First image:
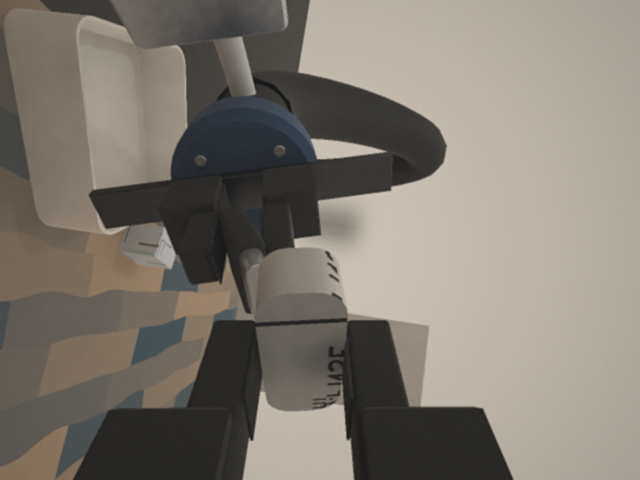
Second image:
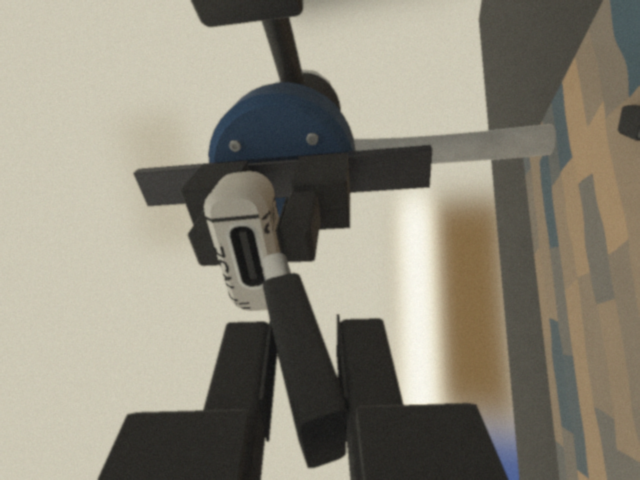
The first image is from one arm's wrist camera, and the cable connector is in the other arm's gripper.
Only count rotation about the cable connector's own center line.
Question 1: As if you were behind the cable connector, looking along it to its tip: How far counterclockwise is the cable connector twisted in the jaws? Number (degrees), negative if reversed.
+2
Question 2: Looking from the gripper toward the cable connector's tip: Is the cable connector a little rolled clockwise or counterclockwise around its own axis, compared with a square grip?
counterclockwise
